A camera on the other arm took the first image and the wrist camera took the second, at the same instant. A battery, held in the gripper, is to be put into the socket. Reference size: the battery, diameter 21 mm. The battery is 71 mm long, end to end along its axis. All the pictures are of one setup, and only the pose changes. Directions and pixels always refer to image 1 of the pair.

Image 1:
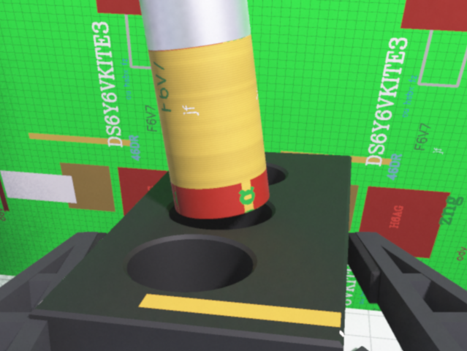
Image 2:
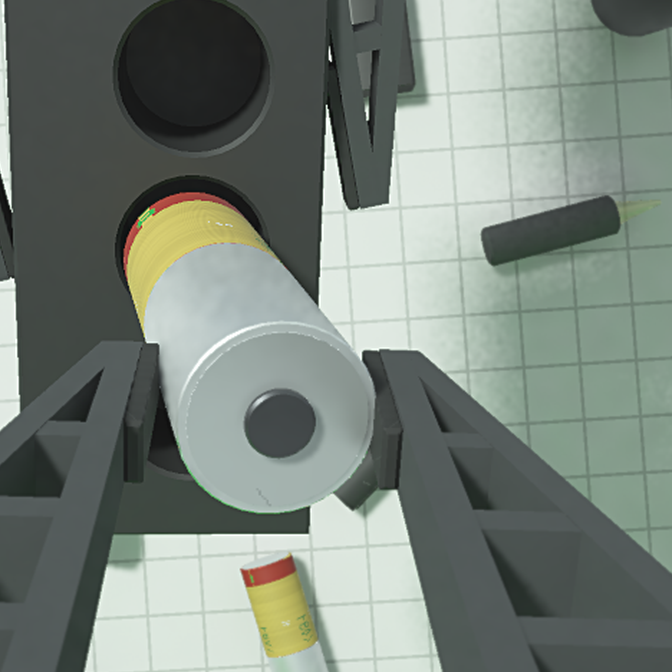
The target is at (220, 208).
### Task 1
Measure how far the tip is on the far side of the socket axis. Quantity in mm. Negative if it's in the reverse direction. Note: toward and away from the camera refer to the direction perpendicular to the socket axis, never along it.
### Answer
0.6
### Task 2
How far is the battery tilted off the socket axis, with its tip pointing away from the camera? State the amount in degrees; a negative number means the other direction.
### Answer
0
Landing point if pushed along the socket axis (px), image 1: (222, 208)

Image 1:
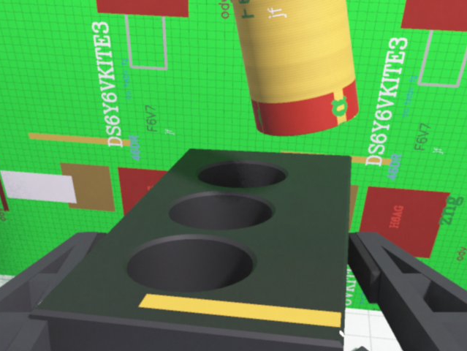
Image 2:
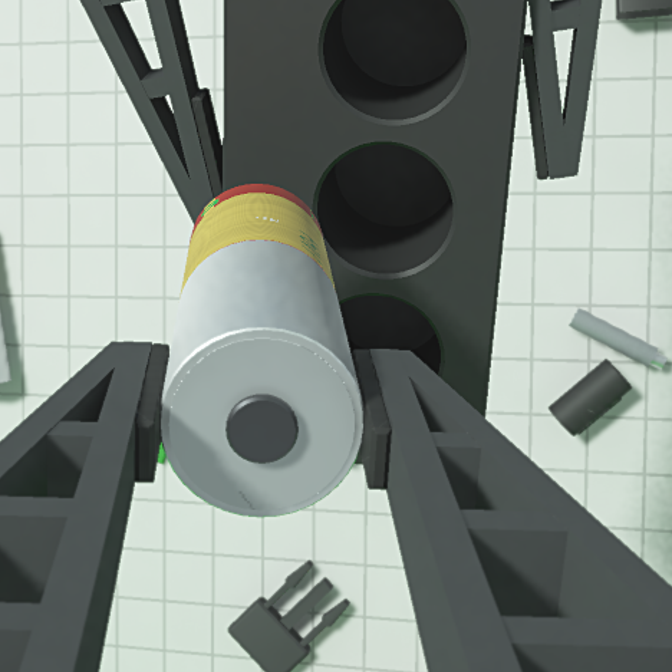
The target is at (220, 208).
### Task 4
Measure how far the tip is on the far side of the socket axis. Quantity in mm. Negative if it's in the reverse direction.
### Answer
-1.7
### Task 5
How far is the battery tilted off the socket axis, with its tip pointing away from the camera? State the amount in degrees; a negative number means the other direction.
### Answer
4
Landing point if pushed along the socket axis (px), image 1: (302, 213)

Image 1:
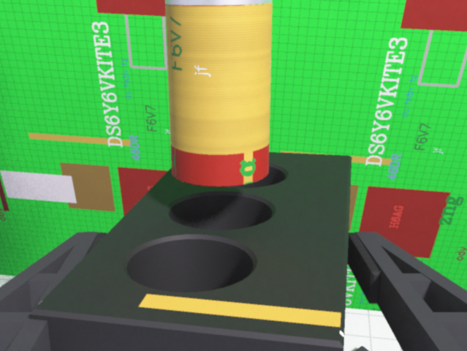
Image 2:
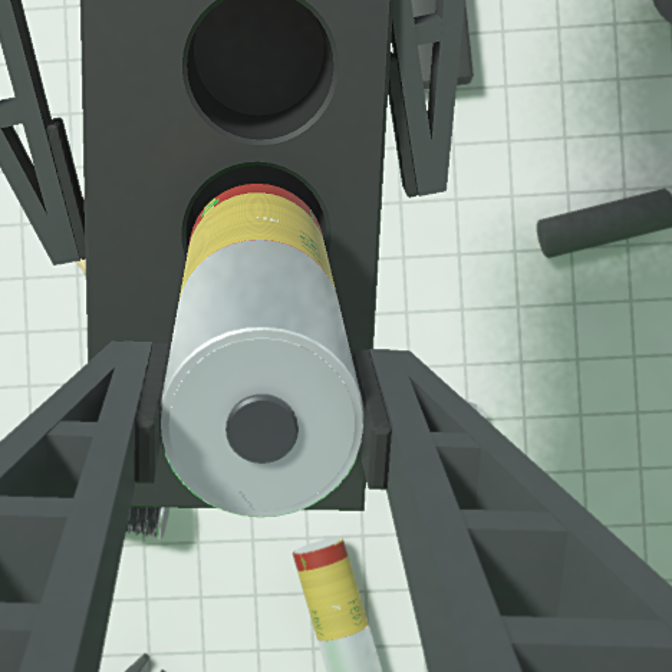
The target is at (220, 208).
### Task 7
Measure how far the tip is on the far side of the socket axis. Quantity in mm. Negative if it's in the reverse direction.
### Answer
0.0
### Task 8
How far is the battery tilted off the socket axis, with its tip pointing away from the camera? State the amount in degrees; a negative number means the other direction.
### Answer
0
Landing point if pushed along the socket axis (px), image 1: (220, 208)

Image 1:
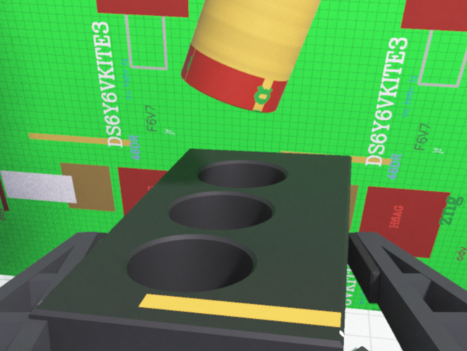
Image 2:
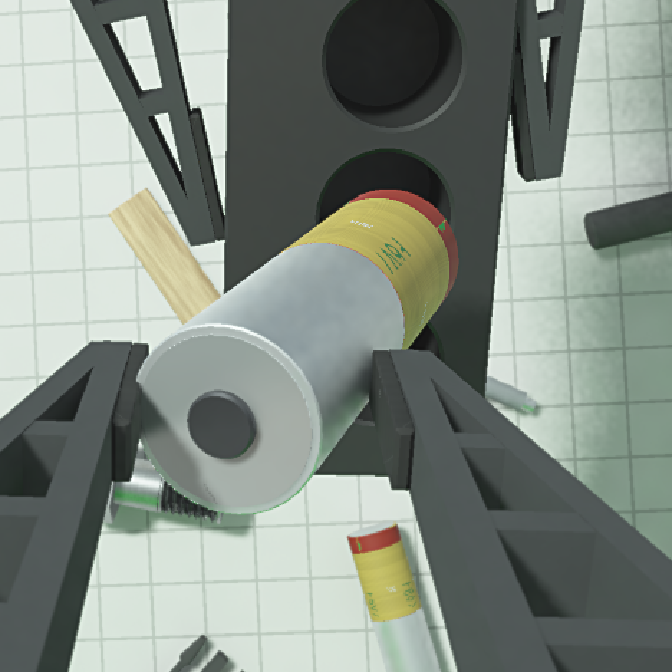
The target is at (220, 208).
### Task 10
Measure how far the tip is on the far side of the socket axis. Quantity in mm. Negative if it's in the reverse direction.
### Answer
-0.5
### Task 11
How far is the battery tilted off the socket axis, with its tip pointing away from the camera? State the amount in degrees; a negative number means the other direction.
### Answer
4
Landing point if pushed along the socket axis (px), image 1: (228, 209)
